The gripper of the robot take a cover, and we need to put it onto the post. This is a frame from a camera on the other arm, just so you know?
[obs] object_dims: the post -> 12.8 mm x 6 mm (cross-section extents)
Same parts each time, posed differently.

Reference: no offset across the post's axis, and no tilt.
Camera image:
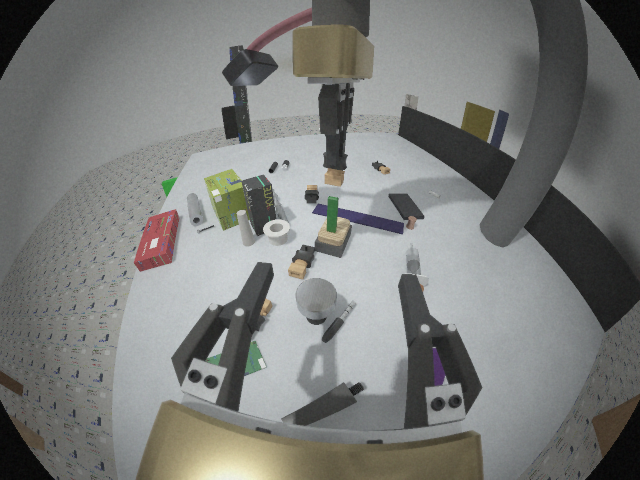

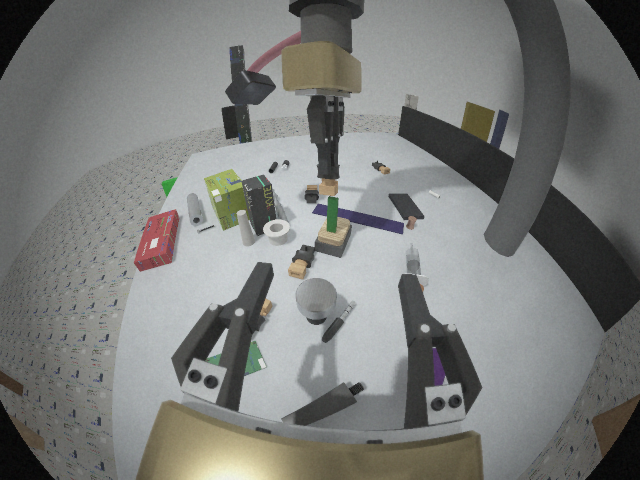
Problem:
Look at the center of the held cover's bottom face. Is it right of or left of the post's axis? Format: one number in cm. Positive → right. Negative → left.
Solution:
-0.6

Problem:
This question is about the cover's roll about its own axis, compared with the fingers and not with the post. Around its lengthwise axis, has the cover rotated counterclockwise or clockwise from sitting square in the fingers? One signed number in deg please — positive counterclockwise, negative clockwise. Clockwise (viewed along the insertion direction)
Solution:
0.0

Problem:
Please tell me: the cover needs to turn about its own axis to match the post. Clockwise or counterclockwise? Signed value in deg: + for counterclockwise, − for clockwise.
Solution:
2.4

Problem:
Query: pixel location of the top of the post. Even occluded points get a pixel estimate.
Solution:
(333,197)

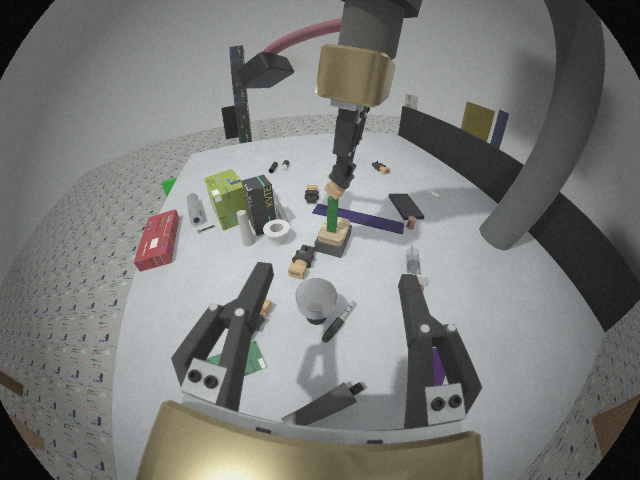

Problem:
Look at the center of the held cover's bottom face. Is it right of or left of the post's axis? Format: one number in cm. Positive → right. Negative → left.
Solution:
-0.1

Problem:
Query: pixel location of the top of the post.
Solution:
(333,197)

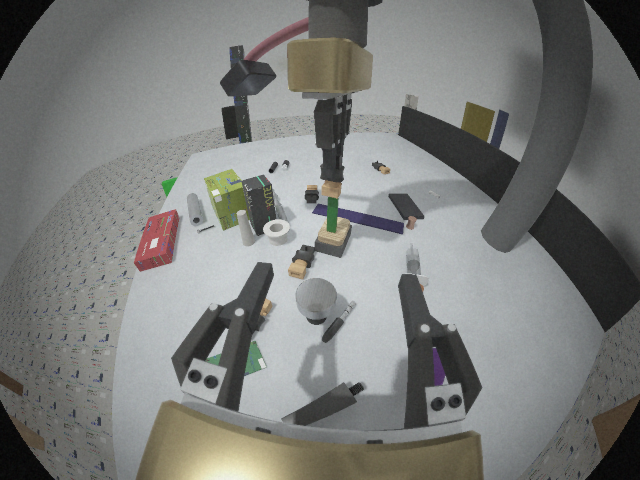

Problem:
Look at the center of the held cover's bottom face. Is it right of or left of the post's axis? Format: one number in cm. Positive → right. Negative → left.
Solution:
-0.3

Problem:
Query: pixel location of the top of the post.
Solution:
(333,197)

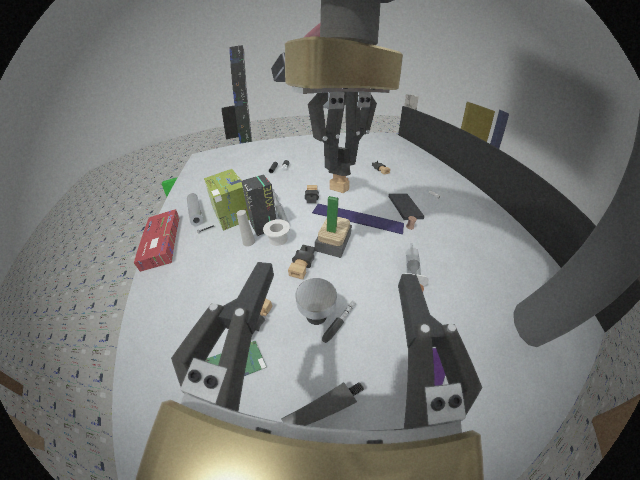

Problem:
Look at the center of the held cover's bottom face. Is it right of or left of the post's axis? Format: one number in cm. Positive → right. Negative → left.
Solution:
0.7

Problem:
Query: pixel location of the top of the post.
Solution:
(333,197)

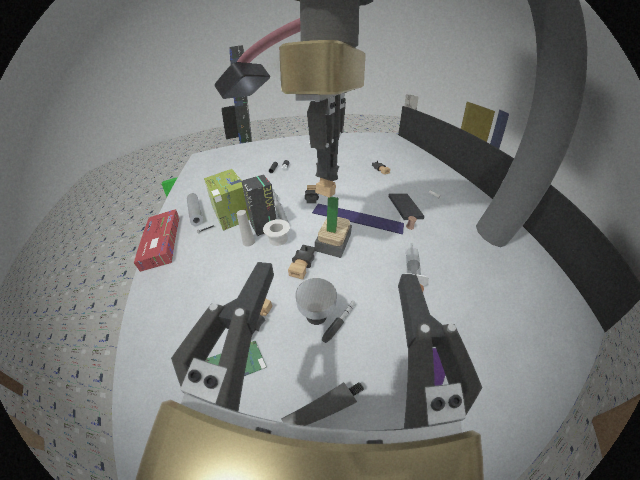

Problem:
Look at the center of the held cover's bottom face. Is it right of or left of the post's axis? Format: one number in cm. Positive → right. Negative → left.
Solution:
-1.0

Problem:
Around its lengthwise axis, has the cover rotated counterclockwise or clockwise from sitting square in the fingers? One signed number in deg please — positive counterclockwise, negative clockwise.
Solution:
-14.3

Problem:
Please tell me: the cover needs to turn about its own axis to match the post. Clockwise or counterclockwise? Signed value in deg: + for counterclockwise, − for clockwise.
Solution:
14.2

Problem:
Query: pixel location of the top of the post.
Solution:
(333,197)

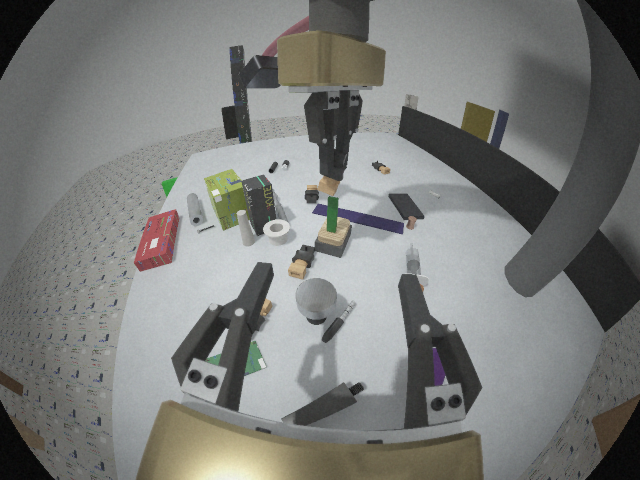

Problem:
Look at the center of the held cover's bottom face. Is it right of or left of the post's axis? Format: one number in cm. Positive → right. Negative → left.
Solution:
-0.8

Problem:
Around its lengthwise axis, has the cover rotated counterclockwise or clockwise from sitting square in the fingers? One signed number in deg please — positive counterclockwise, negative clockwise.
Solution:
17.4

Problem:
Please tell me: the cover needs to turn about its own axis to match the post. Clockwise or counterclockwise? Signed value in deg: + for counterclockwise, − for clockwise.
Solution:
0.3

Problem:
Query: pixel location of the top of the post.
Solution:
(333,197)
